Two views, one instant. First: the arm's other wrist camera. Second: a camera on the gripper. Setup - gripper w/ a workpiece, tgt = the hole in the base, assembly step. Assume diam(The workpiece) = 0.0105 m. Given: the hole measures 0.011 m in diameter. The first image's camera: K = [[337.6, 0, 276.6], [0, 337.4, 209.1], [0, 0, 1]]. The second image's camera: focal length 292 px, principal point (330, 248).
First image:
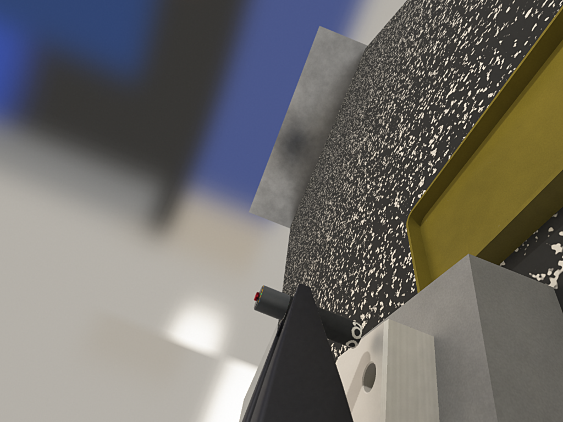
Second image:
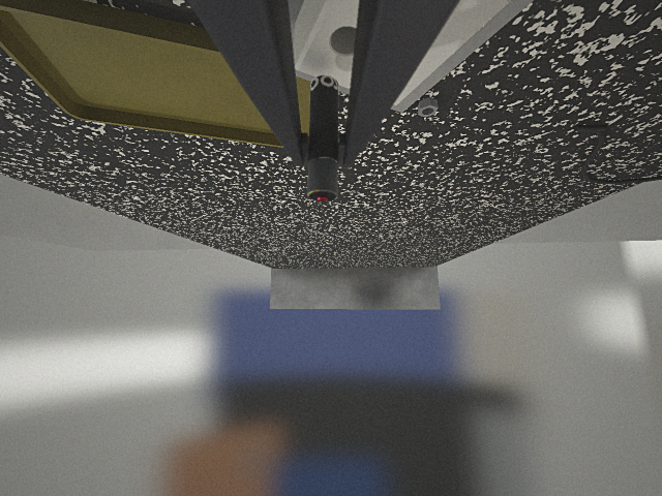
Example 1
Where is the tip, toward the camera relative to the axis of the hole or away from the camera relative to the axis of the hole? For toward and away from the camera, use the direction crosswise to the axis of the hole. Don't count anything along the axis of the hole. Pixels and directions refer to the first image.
Away
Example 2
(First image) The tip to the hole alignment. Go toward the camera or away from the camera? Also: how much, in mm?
4.2 mm toward
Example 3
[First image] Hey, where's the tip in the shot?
(356, 336)
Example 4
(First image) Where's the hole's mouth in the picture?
(368, 377)
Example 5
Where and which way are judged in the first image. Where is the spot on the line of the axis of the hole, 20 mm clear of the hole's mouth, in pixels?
(321, 358)
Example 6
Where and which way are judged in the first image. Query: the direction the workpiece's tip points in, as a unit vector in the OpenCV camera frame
[0.92, 0.38, 0.04]
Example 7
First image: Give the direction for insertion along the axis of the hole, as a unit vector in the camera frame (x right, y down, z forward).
[0.93, 0.37, 0.02]
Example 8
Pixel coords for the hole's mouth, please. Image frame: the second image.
(346, 42)
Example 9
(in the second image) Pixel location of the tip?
(324, 84)
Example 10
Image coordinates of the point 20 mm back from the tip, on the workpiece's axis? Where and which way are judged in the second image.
(323, 133)
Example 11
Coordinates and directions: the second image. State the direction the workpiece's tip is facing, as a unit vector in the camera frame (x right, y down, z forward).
[0.01, -0.98, 0.18]
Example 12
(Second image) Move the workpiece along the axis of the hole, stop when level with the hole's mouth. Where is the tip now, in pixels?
(324, 67)
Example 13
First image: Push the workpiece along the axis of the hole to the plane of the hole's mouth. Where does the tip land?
(373, 342)
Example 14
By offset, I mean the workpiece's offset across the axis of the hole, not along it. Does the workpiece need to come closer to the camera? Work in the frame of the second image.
Yes.
